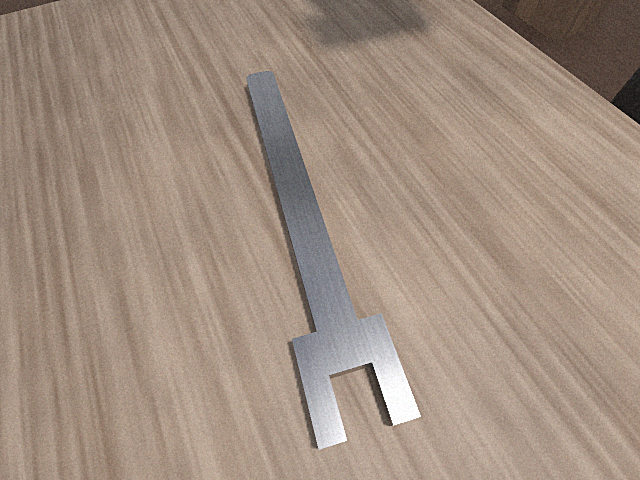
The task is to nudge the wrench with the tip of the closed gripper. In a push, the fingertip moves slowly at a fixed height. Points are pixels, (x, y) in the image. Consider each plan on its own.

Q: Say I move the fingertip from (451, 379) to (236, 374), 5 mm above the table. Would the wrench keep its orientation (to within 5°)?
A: No

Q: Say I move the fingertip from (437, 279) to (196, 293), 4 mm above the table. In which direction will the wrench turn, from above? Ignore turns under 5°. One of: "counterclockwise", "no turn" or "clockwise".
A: clockwise

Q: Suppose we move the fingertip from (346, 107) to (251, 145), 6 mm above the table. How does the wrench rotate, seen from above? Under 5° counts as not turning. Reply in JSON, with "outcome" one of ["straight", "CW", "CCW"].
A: {"outcome": "CCW"}

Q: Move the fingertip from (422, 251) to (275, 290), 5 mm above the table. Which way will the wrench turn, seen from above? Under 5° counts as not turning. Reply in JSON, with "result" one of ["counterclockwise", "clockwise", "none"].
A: {"result": "clockwise"}

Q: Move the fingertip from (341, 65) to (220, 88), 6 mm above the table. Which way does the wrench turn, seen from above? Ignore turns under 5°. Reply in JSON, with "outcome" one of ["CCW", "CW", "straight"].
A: {"outcome": "CCW"}

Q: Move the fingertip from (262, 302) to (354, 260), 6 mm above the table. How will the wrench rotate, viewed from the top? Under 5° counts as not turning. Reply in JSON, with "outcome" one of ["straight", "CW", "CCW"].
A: {"outcome": "CCW"}
